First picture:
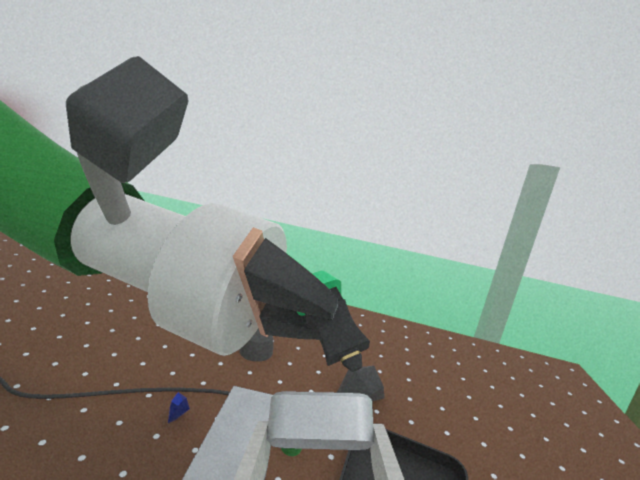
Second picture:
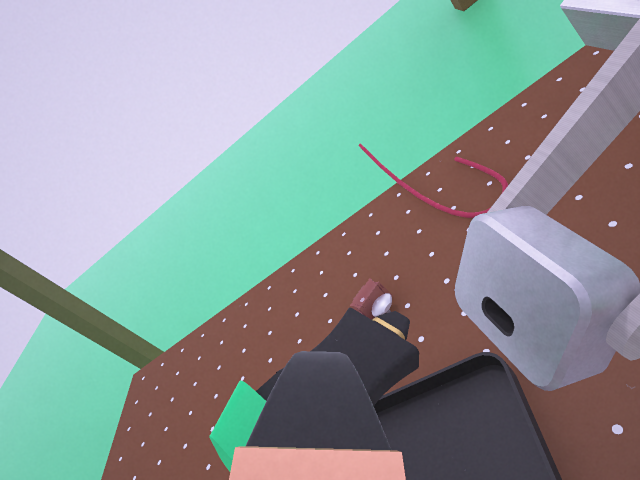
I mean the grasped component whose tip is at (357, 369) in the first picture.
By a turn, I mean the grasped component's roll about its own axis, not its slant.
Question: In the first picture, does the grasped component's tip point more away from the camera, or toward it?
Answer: Toward
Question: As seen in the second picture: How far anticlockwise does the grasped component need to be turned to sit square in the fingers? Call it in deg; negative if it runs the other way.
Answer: -2
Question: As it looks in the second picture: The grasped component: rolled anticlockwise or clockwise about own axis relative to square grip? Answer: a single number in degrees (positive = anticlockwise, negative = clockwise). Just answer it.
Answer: 2
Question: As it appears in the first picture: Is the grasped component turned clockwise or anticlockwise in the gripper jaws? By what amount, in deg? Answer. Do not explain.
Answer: 2° clockwise
